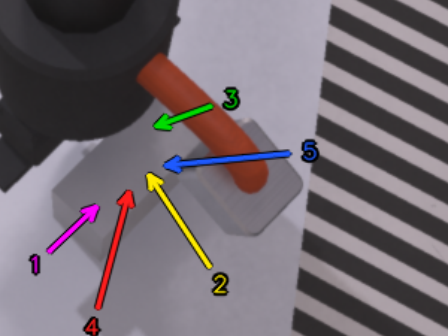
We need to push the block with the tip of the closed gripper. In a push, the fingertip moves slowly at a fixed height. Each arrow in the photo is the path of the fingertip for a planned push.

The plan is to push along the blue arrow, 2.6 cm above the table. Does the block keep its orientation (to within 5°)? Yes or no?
No
